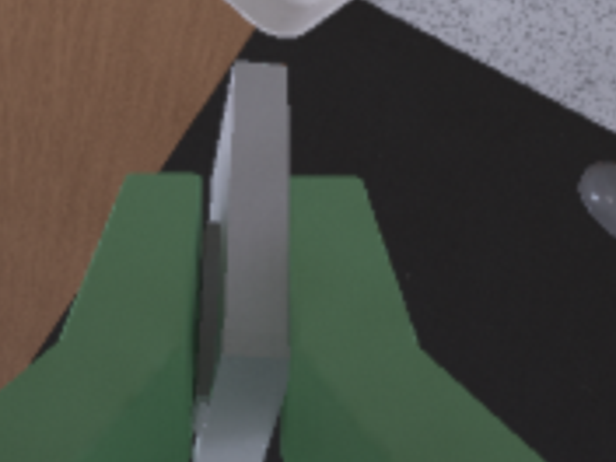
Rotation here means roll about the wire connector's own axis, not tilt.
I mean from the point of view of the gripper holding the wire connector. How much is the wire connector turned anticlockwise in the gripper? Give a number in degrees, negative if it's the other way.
-6.4
